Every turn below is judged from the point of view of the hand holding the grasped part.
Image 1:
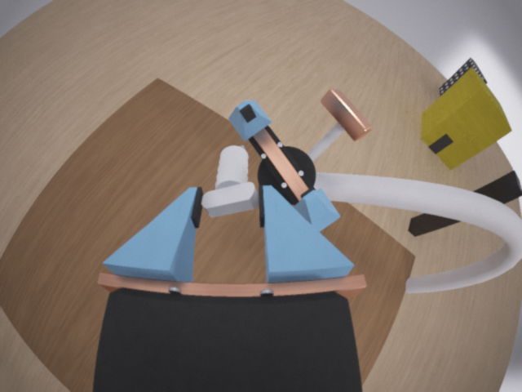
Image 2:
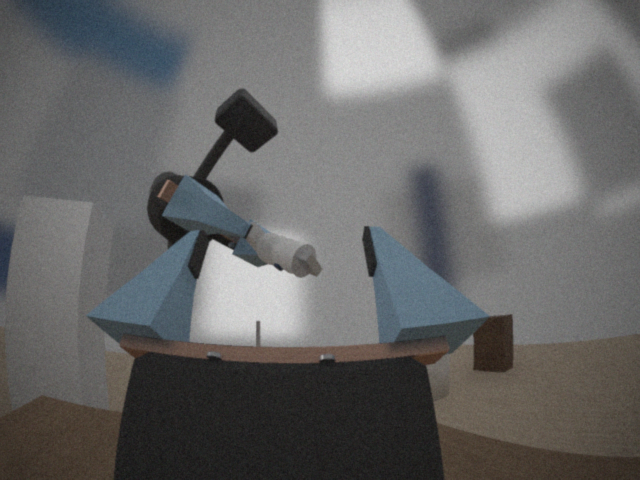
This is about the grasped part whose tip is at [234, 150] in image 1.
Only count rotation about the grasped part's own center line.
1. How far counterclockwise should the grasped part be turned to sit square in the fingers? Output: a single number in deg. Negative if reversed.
-16
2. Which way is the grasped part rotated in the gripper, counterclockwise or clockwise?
Counterclockwise
